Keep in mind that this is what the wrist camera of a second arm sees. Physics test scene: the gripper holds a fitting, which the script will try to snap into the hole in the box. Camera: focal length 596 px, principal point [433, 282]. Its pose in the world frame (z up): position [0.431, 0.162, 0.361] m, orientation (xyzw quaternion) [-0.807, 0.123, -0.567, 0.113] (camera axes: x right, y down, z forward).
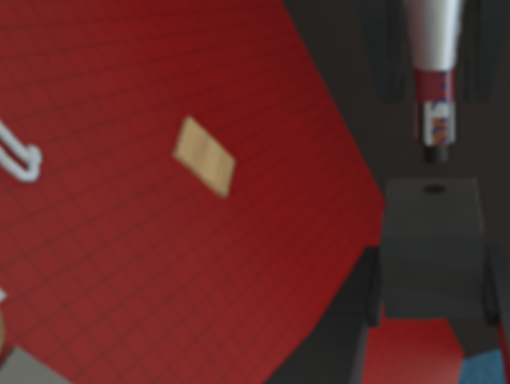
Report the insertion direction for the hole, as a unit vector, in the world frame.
[0.46, -0.77, -0.45]

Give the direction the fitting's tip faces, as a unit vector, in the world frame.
[0.46, -0.77, -0.45]

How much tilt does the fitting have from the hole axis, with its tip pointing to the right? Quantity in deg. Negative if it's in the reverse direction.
0

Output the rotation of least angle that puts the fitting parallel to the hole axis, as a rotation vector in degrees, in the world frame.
[0, 0, 0]

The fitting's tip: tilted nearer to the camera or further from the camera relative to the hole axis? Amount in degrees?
0°

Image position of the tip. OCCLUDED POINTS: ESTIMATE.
[434, 159]

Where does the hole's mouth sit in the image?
[434, 189]

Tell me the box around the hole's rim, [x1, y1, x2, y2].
[422, 184, 445, 193]

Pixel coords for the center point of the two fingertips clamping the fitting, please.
[434, 99]

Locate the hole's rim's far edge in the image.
[434, 184]

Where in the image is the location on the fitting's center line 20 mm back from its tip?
[433, 67]

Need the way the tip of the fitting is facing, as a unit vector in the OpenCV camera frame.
[0.00, 0.84, 0.55]

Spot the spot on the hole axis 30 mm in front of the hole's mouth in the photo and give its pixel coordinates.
[433, 53]

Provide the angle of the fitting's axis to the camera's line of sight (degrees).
68

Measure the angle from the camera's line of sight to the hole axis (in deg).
66

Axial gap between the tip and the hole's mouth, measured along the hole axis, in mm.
7.1 mm

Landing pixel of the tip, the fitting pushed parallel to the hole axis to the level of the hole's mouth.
[434, 189]

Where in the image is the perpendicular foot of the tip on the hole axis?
[434, 159]
